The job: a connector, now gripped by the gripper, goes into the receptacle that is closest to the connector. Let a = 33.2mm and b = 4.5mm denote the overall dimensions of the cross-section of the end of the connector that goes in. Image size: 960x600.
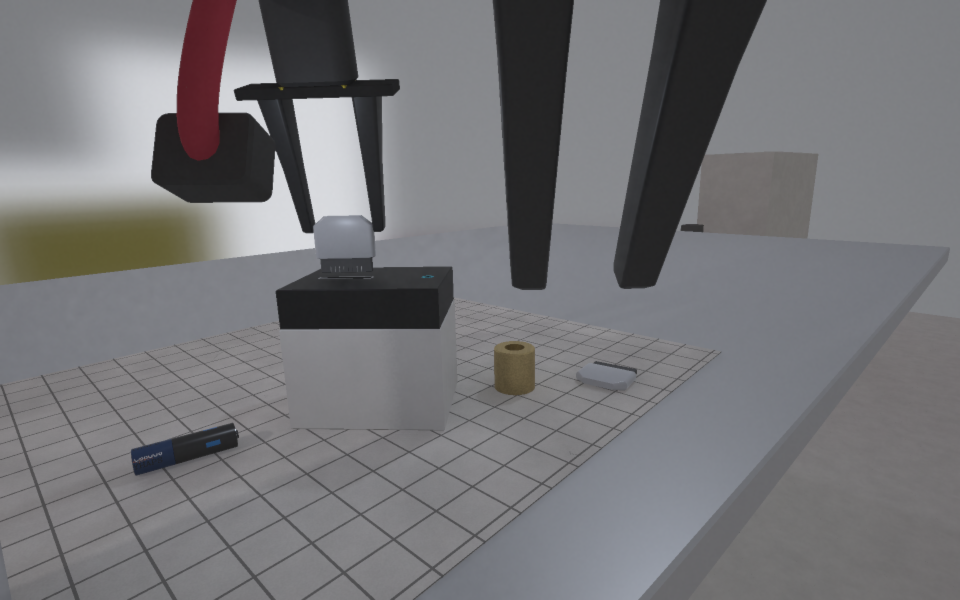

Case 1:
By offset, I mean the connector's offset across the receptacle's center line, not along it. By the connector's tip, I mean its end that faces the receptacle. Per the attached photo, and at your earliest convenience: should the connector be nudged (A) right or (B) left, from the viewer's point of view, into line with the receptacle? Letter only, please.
B

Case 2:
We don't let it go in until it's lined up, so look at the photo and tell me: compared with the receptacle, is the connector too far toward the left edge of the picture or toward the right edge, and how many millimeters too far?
Toward the right edge, 1 mm
